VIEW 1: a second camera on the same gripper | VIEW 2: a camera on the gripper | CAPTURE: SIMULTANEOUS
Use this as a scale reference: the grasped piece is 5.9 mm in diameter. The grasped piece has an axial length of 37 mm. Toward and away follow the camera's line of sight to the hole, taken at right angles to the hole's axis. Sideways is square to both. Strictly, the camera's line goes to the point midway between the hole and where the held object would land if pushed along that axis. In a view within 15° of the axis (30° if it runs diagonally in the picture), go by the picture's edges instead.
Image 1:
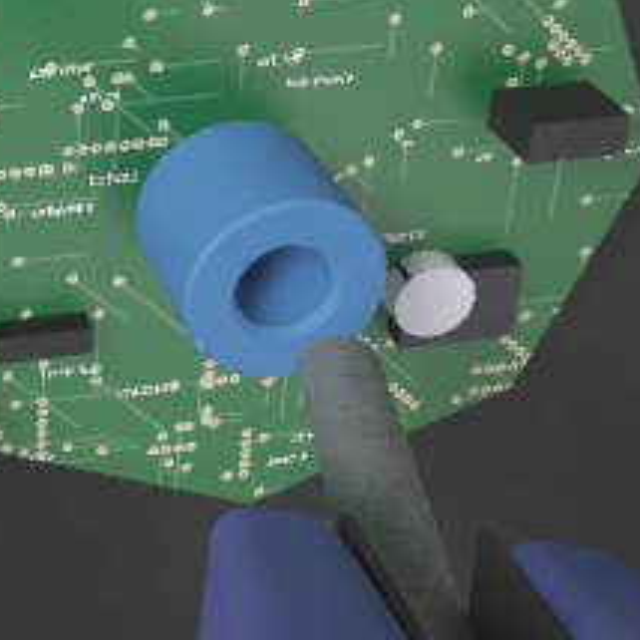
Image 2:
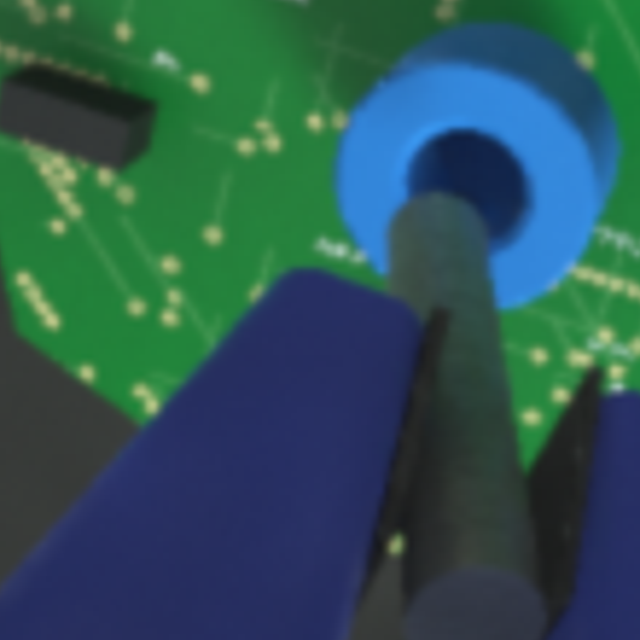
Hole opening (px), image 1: (287, 293)
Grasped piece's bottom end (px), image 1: (338, 368)
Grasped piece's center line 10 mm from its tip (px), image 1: (371, 483)
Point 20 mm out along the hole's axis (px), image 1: (435, 517)
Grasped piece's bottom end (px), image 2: (436, 238)
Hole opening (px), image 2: (464, 190)
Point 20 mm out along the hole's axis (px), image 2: (383, 305)
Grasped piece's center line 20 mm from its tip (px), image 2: (454, 412)
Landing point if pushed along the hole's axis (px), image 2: (465, 196)
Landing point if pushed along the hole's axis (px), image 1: (286, 289)

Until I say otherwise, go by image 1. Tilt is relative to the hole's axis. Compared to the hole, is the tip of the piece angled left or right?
Right.

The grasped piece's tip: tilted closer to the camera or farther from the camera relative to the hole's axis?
Farther
